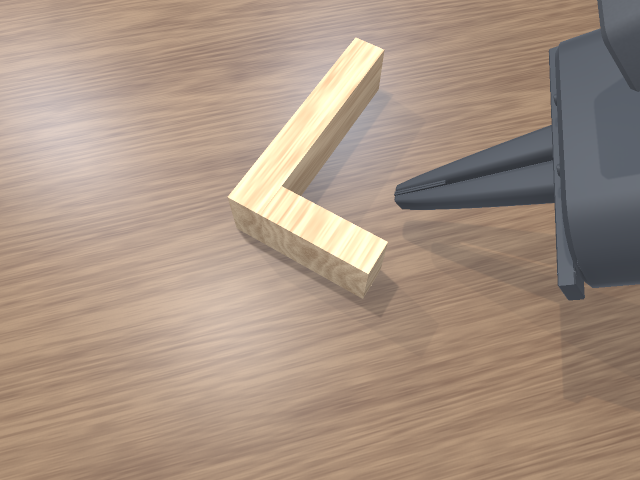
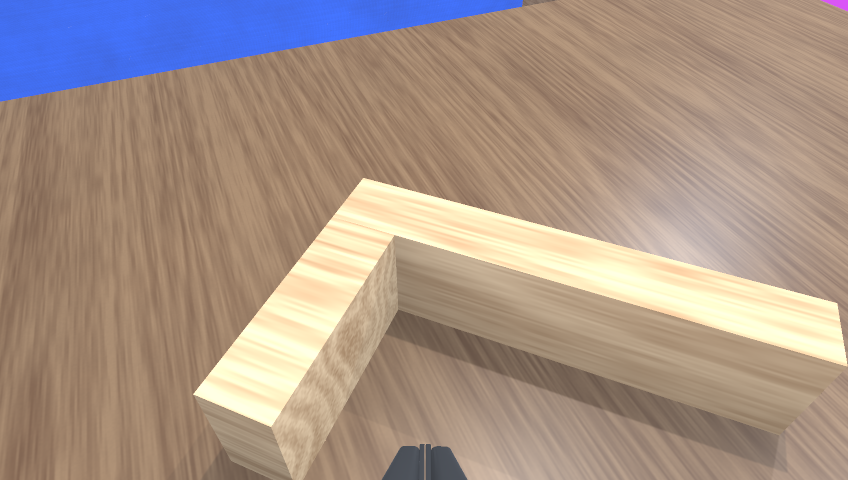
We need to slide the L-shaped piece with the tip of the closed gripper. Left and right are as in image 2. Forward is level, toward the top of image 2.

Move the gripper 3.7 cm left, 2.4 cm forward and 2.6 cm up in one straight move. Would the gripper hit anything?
No

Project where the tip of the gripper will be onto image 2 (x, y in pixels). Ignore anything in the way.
[236, 284]
